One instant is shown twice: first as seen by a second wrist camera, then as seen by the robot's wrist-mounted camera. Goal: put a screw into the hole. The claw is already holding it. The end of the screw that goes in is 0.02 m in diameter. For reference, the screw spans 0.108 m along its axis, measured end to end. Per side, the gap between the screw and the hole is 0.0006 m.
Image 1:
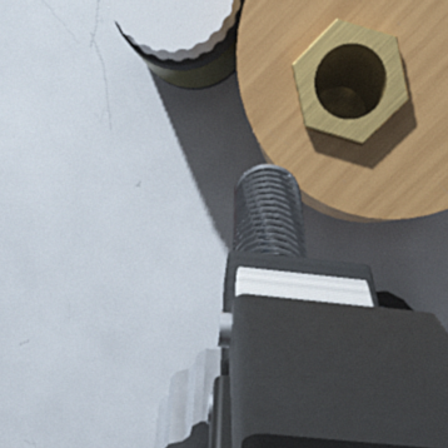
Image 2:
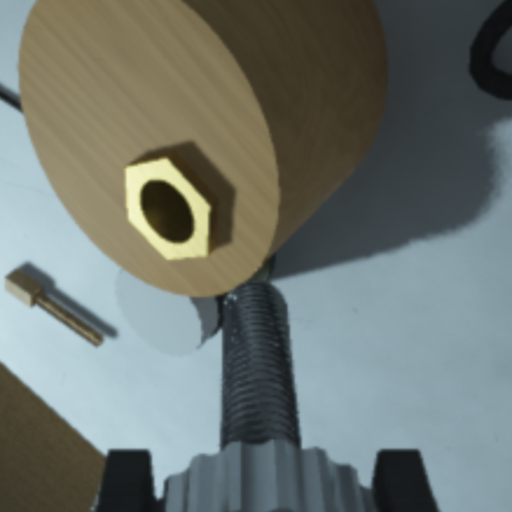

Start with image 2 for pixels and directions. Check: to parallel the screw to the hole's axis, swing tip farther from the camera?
No

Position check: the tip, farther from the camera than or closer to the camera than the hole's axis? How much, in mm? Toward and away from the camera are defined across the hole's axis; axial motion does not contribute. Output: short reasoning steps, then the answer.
Tip at (255, 308), hole at (166, 212)
Gap along the axis ≈ 6.1 mm
Pushed straight in, it lands at (265, 297)
Its miss has a component of 20.0 px closer to the camera
Scale that way ≈ 2.25 px/mm
Offset = 20.0 / 2.25 = 8.9 mm
So: Closer, 8.9 mm

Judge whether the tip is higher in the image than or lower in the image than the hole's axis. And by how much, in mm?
Lower, 38.7 mm
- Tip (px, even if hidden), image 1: (267, 193)
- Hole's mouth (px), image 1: (350, 81)
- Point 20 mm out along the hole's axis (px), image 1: (356, 66)
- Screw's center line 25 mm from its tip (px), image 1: (269, 241)
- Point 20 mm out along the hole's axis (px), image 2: (127, 245)
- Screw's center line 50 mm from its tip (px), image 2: (259, 408)
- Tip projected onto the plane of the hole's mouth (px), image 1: (268, 194)
